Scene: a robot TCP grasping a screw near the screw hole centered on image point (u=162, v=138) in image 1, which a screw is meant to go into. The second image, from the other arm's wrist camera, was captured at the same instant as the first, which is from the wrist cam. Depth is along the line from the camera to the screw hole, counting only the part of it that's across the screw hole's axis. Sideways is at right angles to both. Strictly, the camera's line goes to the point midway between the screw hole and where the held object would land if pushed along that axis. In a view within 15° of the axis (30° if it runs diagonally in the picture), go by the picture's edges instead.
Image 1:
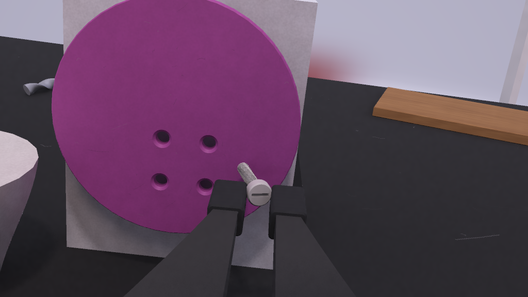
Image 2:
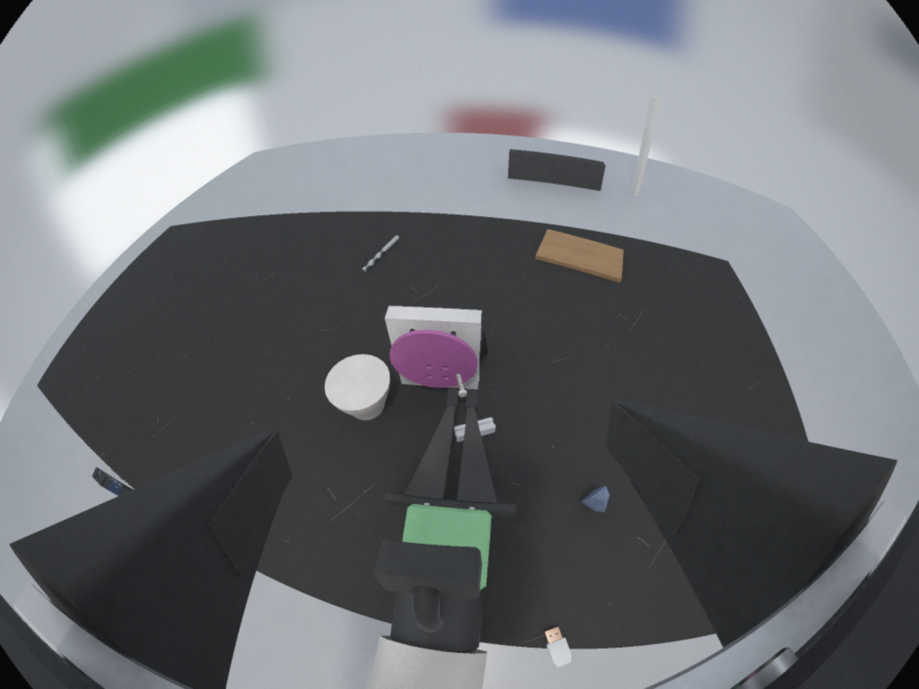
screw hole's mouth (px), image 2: [429, 366]
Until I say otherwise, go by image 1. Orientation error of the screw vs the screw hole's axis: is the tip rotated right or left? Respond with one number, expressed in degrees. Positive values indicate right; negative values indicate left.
-15
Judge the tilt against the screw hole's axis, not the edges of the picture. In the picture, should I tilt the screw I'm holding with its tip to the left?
No
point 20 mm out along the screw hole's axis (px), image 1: [148, 159]
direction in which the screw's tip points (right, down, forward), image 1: [-0.26, -0.32, 0.91]
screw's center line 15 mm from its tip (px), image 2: [461, 387]
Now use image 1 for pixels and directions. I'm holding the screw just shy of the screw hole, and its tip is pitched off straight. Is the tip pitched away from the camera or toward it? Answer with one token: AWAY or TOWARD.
AWAY
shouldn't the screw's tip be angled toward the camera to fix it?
yes
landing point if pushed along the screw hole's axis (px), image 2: [458, 372]
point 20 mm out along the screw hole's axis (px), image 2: [425, 384]
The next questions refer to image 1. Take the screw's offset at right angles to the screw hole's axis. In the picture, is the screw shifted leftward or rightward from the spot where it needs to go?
It's shifted rightward.
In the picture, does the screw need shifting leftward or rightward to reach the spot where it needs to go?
It needs shifting leftward.
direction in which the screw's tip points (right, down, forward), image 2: [-0.19, -0.72, 0.67]
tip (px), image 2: [458, 375]
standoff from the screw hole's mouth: 3.3 mm
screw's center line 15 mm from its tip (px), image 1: [253, 184]
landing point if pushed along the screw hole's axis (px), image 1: [243, 164]
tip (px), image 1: [242, 167]
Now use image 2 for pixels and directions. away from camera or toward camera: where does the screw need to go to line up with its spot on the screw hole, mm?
toward camera, 1.6 mm
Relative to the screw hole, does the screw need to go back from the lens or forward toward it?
Forward toward the lens, 1.6 mm.
